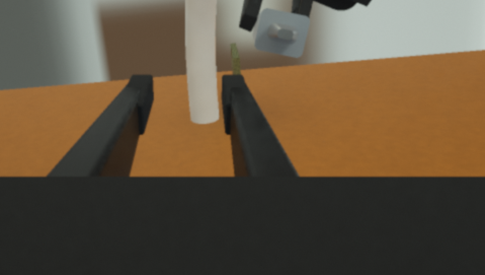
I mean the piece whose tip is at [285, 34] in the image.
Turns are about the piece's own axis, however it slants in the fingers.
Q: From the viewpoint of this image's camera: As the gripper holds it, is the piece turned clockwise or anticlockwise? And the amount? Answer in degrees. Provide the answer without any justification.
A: 11° anticlockwise

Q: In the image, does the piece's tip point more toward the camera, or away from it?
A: toward

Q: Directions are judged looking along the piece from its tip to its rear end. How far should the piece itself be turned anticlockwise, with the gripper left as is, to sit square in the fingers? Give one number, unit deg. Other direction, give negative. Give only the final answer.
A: -11
